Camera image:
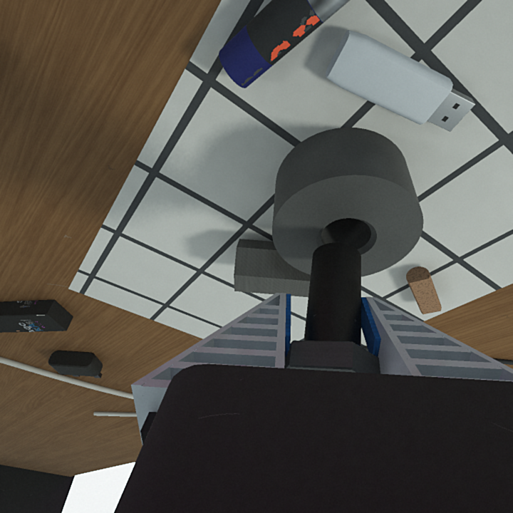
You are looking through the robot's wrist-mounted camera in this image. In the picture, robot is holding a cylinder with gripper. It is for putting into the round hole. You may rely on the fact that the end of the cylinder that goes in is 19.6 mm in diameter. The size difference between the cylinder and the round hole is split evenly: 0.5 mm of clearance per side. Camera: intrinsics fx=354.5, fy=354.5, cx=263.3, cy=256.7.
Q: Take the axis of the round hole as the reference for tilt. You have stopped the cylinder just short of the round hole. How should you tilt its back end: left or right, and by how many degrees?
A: Right, 6°
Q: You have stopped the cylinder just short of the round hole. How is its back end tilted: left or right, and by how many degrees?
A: Left, 6°
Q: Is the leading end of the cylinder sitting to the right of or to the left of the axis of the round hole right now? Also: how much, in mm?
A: left, 5 mm
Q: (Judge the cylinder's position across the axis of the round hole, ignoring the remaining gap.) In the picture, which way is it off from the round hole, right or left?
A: left
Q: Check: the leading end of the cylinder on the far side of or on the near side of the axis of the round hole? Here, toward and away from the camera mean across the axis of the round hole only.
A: far side
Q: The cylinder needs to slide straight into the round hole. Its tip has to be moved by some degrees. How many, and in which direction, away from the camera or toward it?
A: 2 degrees, away from the camera.
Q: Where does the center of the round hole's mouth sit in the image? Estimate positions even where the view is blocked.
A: [346, 239]
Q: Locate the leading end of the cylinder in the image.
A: [336, 257]
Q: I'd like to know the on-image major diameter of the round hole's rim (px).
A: 51 px
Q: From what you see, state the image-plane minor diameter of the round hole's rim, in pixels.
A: 33 px
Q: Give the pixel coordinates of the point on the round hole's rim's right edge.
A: [371, 236]
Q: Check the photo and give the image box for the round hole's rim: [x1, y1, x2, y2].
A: [321, 221, 371, 255]
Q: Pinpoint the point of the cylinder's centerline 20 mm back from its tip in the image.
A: [334, 300]
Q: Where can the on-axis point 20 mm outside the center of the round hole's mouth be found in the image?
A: [350, 277]
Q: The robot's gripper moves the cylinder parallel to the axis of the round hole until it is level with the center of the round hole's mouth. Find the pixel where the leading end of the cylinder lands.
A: [335, 244]
